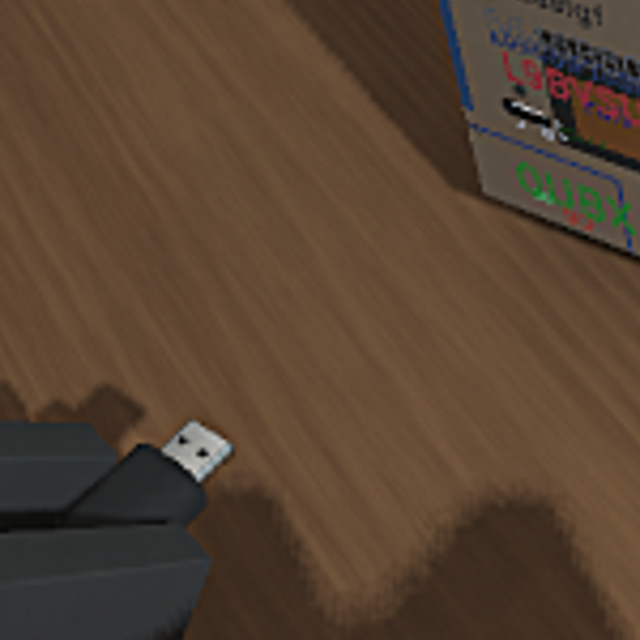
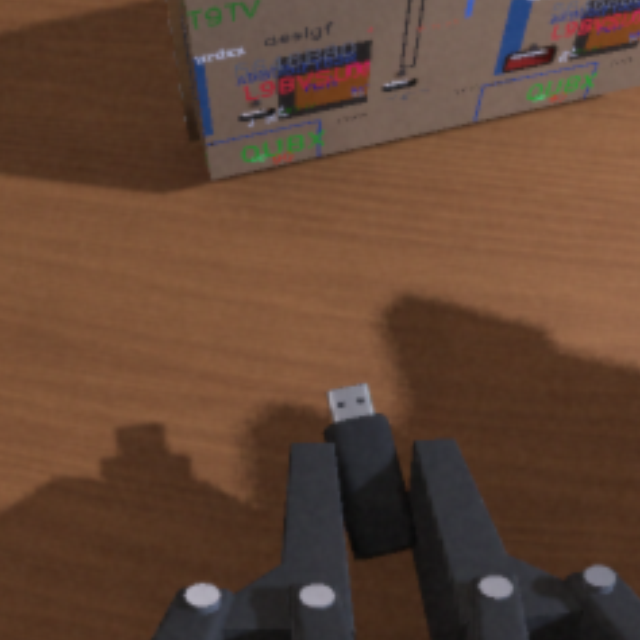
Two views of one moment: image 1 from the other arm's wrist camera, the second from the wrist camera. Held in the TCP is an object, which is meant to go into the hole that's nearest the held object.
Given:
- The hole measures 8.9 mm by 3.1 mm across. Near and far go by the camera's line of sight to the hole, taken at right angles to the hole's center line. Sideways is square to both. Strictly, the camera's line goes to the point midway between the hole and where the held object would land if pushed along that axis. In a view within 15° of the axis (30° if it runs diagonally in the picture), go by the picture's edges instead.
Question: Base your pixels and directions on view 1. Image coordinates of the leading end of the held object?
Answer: (213, 435)
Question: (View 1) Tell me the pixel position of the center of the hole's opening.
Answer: (526, 113)
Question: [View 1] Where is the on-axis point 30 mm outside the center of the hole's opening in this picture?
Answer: (393, 246)
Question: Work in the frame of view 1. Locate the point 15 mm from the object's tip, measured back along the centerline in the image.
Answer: (130, 515)
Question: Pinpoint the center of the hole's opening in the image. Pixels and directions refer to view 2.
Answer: (257, 114)
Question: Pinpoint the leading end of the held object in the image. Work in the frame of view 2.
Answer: (346, 388)
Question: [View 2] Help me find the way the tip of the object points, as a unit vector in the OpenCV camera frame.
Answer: [-0.19, -0.81, 0.56]
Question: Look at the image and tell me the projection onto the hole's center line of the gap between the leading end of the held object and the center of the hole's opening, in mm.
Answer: 67 mm
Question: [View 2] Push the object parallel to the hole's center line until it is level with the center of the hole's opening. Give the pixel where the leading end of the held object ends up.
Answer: (260, 115)
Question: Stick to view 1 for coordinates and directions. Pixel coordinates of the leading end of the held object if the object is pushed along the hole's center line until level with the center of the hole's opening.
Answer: (530, 116)
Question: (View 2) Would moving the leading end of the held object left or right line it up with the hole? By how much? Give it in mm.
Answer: Left, 1 mm
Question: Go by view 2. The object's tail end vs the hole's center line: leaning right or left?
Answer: Left
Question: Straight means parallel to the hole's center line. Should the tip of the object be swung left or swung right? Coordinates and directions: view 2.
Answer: It should be swung left.
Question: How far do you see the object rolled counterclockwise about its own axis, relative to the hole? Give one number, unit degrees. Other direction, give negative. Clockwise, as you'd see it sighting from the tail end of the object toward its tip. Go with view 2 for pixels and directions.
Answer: -1
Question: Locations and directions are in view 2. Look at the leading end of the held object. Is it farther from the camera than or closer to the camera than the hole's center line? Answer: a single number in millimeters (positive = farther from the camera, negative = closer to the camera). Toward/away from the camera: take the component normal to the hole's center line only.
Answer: 0
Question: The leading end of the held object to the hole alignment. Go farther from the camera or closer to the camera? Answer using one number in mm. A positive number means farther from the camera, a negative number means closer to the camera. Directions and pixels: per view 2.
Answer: 0
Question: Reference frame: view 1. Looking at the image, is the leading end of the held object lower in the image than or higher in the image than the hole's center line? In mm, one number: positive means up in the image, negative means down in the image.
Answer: -1
